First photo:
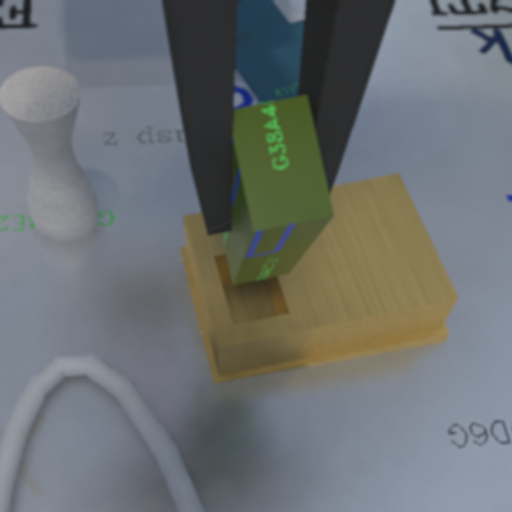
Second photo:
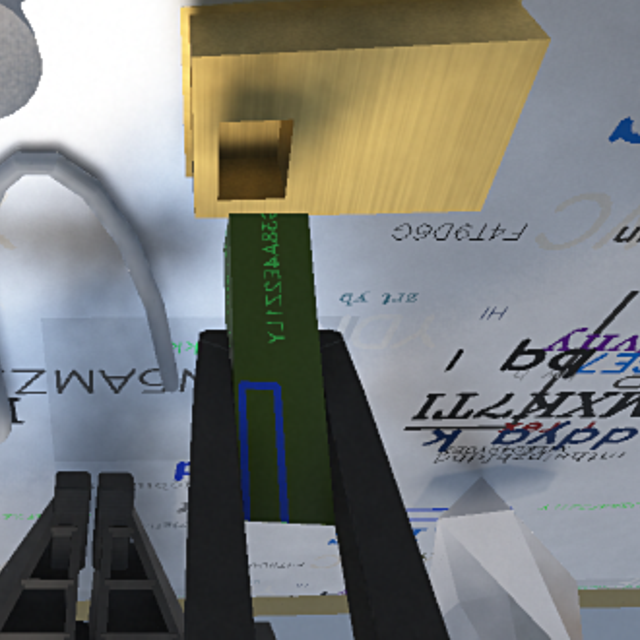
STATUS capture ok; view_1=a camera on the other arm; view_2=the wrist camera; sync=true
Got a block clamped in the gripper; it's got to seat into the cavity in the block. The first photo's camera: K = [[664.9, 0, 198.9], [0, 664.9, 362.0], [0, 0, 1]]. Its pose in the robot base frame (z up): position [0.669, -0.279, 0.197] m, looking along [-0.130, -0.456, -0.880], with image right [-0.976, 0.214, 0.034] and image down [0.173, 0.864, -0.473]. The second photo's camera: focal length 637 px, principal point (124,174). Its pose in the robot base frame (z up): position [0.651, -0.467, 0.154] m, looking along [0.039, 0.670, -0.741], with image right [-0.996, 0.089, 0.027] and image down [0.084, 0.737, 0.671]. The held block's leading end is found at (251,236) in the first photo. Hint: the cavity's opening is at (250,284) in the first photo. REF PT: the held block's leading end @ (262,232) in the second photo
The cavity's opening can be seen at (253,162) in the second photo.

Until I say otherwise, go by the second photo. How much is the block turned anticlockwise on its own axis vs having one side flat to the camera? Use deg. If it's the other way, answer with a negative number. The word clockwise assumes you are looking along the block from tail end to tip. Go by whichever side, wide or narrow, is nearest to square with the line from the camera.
-7
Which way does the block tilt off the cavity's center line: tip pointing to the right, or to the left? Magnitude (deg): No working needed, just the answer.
right, 5°
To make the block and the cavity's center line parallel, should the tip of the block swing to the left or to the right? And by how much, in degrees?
left, 5°
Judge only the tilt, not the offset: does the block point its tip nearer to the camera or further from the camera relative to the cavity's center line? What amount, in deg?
nearer, 23°
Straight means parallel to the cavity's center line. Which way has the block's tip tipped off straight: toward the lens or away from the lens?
Toward the lens, by 23°.
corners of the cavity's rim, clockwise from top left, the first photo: (213,256), (267,245), (289,313), (233,325)
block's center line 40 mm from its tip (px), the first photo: (273,179)
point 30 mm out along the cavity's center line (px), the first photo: (254,209)
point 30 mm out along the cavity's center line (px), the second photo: (270,272)
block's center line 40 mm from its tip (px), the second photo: (274,461)
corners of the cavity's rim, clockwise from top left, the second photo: (218,122), (294,119), (285,198), (217,200)
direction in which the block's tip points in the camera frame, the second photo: [0.04, -0.91, 0.40]
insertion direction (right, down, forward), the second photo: [0.05, -0.67, 0.74]
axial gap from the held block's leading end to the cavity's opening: 20.2 mm
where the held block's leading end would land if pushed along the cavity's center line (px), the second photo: (251,162)
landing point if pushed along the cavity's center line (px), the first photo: (249,284)
